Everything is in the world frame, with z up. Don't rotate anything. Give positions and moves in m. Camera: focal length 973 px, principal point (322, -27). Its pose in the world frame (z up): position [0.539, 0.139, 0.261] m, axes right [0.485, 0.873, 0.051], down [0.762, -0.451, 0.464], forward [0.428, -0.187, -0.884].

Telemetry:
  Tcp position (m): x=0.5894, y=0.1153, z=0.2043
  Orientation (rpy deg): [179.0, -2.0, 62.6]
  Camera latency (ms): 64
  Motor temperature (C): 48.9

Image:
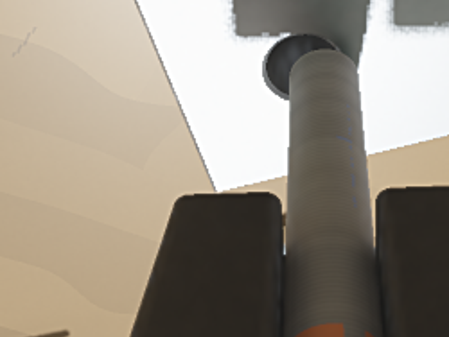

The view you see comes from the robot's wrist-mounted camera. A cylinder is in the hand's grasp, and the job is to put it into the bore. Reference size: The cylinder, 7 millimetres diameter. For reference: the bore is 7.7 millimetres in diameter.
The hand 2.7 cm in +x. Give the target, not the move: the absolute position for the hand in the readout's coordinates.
x=0.6164, y=0.1153, z=0.2043
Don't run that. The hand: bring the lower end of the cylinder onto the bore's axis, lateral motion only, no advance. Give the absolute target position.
x=0.5881, y=0.1137, z=0.2043
